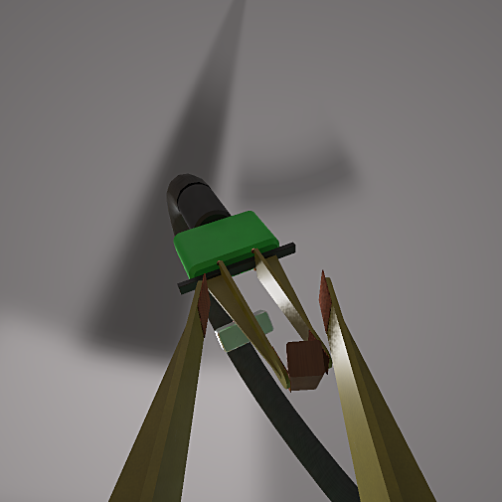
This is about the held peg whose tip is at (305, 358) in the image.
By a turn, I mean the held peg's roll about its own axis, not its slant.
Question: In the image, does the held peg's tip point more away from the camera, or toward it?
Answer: Toward

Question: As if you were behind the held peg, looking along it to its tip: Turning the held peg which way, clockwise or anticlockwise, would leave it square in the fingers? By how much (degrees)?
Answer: Clockwise, 22°

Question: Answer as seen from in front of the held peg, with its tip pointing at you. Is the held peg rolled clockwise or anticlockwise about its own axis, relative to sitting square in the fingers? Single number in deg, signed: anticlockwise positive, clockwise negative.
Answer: -22
